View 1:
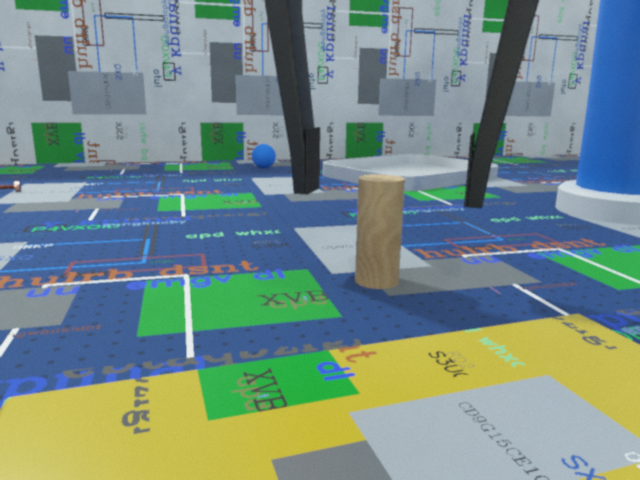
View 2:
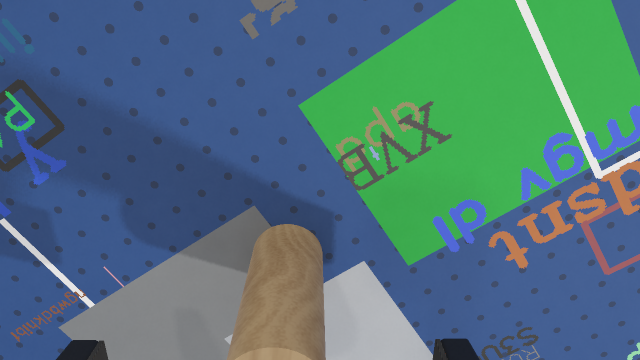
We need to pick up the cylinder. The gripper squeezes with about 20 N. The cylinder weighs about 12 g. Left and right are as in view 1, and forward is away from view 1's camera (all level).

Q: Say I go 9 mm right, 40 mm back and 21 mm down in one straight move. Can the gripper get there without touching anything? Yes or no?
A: Yes
